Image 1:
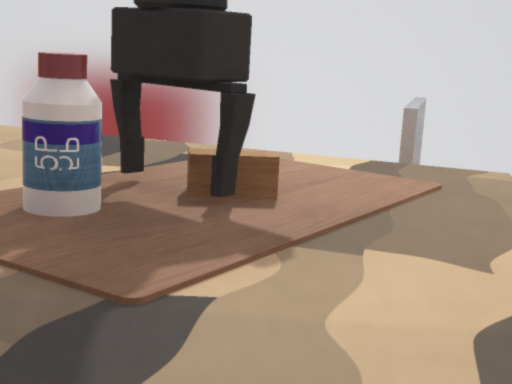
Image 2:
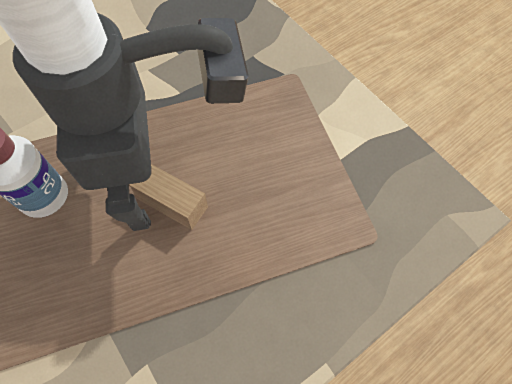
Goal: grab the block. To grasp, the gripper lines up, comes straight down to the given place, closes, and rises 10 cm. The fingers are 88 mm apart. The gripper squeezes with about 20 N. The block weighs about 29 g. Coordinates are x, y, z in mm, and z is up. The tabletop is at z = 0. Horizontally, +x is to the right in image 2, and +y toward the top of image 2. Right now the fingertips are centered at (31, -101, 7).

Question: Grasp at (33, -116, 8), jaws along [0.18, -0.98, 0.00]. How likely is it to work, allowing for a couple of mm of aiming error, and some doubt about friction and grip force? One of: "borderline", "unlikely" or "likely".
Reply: unlikely
